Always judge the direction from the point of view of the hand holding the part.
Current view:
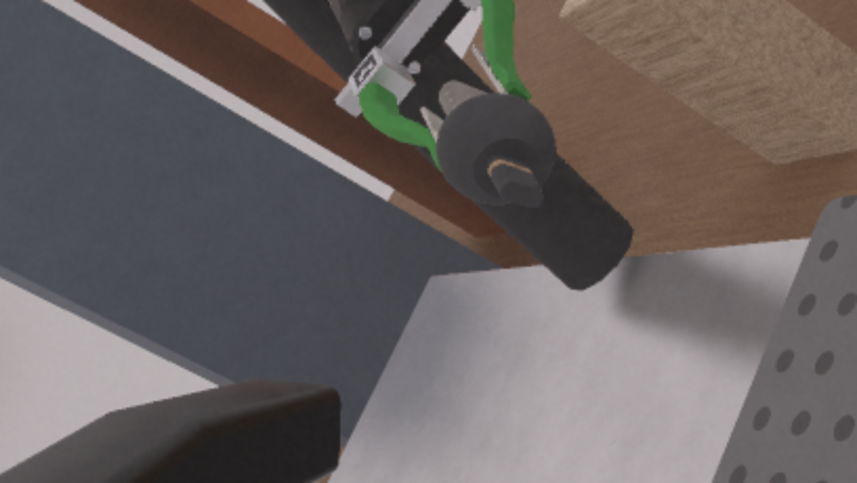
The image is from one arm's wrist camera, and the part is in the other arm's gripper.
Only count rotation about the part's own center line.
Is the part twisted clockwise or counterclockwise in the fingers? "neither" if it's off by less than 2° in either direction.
Clockwise
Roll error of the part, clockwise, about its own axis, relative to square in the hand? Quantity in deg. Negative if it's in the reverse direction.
+14.0
